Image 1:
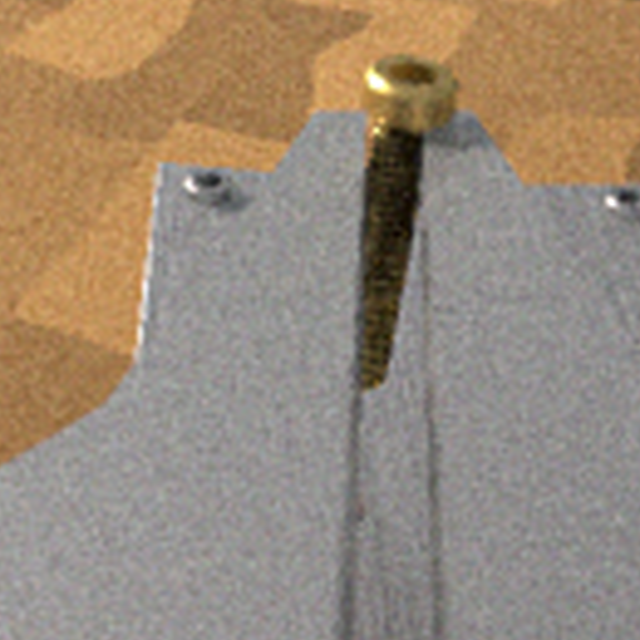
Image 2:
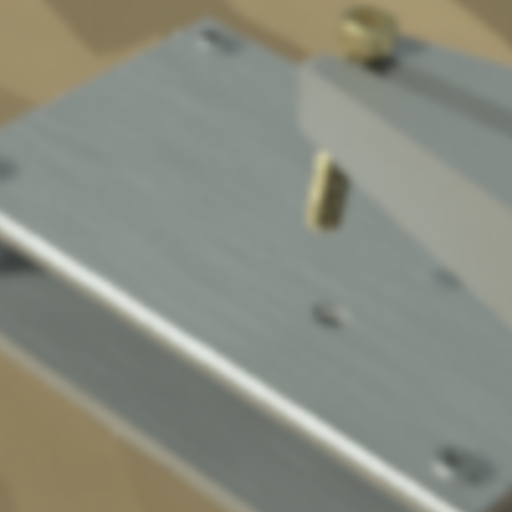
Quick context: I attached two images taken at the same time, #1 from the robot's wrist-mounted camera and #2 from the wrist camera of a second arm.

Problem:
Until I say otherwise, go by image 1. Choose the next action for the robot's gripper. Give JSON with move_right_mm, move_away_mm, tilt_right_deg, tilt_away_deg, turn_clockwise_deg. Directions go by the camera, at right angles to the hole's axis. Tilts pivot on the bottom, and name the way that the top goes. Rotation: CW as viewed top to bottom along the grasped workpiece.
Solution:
{"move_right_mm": 0.2, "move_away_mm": -3.7, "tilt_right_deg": -1, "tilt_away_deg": 0, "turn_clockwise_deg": 0}
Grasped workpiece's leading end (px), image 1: (359, 375)
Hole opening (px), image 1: (341, 504)
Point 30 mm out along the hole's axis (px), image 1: (389, 190)
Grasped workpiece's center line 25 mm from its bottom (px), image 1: (410, 91)
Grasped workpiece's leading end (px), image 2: (323, 222)
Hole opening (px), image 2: (331, 314)
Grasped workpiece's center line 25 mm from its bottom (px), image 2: (367, 30)
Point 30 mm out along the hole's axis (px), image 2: (380, 94)
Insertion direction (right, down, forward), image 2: [-0.05, 0.80, 0.60]
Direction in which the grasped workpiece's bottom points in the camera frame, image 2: [-0.06, 0.81, 0.59]
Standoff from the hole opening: 10.6 mm
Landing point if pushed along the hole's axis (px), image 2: (307, 296)
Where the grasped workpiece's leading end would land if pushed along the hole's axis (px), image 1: (344, 472)
